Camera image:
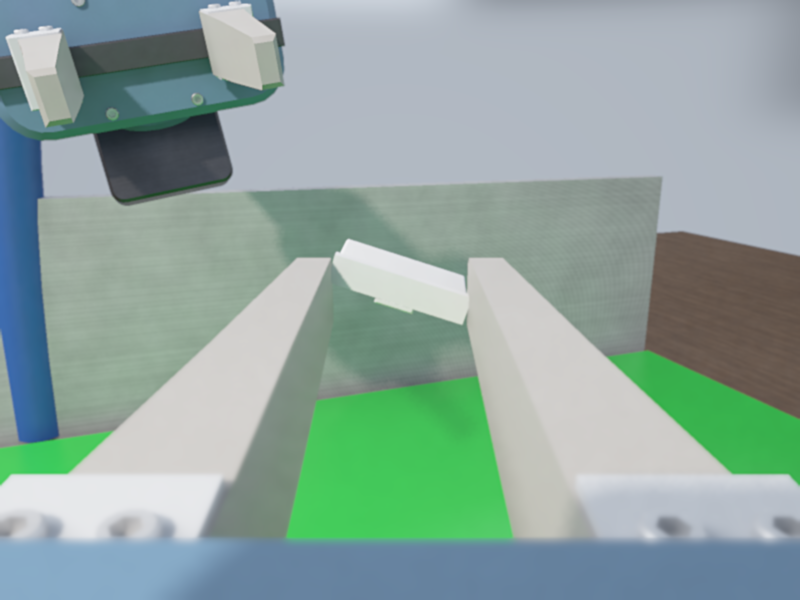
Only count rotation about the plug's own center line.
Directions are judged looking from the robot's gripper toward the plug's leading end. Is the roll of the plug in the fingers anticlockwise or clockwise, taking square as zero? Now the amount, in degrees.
Clockwise, 18 degrees
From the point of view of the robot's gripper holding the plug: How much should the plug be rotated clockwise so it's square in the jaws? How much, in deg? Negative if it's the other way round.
-18
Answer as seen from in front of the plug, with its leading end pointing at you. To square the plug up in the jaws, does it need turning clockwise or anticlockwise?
Clockwise
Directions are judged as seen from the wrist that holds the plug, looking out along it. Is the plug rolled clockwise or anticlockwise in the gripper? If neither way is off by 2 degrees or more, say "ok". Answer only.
Clockwise
